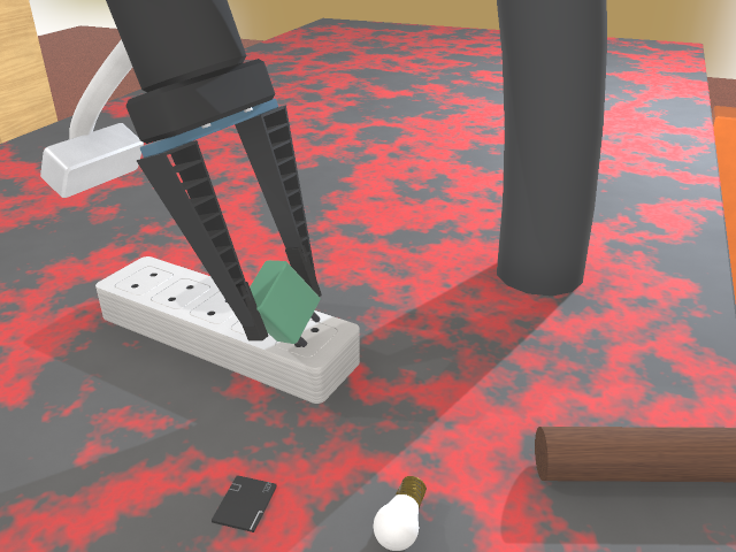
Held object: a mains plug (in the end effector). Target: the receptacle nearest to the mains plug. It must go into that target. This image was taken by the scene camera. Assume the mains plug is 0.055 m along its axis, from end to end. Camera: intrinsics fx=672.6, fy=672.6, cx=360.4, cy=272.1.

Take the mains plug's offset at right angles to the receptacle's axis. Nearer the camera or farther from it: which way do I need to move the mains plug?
Farther from it.
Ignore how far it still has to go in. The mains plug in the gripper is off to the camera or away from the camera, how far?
To the camera, 2.7 mm.
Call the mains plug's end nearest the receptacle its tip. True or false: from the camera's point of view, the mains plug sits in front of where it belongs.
True
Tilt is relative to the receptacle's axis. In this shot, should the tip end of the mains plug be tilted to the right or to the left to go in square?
It should be tilted to the left.
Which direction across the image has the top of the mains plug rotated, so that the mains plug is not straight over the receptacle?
Left
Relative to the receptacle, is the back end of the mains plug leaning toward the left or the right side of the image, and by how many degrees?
Toward the left side, 30 degrees
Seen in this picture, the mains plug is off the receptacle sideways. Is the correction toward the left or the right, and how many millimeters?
Toward the left, 3.1 mm
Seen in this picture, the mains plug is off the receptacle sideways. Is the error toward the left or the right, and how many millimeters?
Toward the right, 3.1 mm
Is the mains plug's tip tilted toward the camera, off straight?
No.
